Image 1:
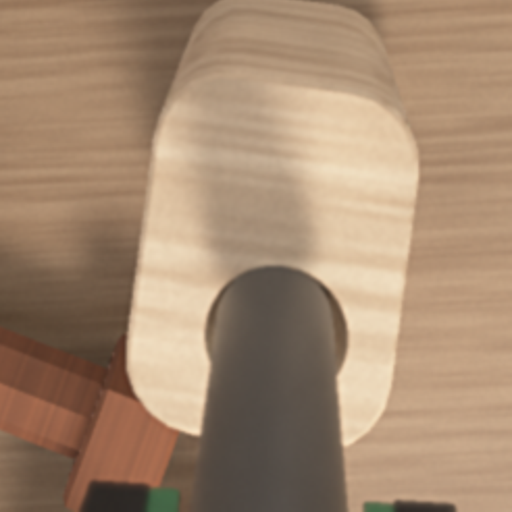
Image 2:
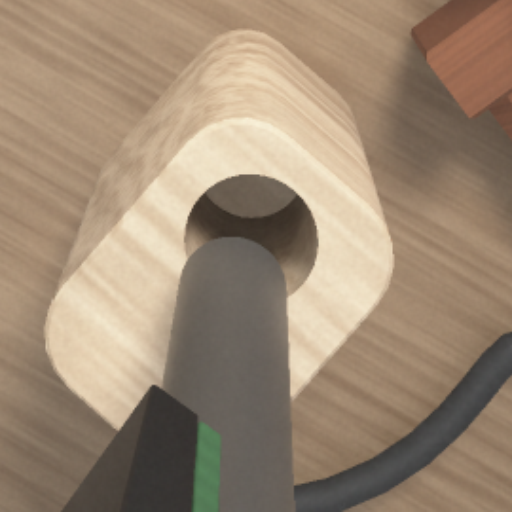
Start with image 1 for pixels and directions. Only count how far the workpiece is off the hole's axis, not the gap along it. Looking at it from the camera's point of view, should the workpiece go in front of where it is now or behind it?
behind
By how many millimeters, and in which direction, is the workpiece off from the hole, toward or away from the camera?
4.7 mm toward the camera
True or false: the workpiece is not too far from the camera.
True
